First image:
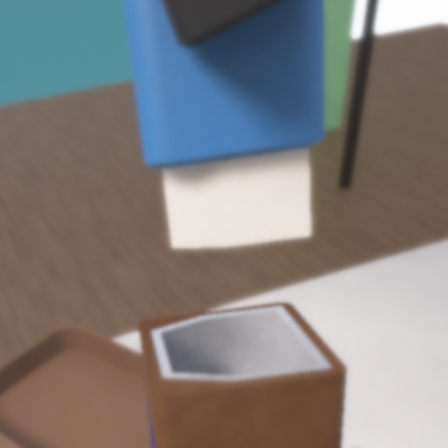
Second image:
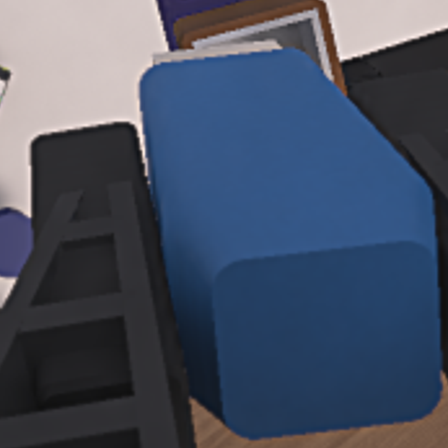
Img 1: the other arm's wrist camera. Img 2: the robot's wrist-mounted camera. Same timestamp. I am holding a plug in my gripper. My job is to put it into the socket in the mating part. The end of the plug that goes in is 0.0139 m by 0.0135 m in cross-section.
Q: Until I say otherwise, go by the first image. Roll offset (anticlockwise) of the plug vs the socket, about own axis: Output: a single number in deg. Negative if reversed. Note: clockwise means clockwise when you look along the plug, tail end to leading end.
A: -8
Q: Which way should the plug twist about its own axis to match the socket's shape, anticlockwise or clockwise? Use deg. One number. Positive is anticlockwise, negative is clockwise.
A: 8
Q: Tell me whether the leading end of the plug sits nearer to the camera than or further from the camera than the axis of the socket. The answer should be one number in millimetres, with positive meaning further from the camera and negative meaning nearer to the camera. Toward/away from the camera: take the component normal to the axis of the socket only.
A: 8.0
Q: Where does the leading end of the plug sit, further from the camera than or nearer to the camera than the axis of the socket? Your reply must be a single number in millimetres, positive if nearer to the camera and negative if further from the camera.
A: -8.0
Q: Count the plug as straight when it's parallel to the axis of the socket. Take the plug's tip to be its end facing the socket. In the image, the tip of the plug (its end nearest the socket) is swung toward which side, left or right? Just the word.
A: right
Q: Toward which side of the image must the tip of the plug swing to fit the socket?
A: Left
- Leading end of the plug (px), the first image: (234, 229)
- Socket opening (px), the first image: (230, 343)
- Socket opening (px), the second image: (268, 84)
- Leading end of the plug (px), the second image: (218, 103)
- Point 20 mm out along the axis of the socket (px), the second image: (310, 133)
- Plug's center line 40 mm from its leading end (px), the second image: (302, 284)
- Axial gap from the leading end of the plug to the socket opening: 9.9 mm
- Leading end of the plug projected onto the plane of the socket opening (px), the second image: (205, 81)
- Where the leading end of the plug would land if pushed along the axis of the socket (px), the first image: (237, 313)
